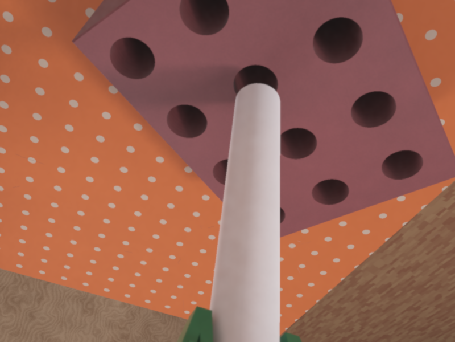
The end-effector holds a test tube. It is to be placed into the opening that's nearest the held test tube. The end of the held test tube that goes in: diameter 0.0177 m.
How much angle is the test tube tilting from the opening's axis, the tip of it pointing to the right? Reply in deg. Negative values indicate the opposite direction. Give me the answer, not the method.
+1
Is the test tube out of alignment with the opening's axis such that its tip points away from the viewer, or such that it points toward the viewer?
Toward
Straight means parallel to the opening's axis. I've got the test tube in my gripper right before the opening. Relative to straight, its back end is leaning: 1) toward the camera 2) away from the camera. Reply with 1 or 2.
2
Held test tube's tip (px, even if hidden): (257, 100)
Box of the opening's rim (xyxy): [233, 64, 277, 103]
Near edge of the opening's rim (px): (256, 64)
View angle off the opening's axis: 31 deg
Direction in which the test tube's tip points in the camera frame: [0.09, -0.72, 0.69]
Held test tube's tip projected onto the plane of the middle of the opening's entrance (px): (258, 85)
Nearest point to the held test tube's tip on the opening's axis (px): (254, 100)
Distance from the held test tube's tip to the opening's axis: 1.2 mm
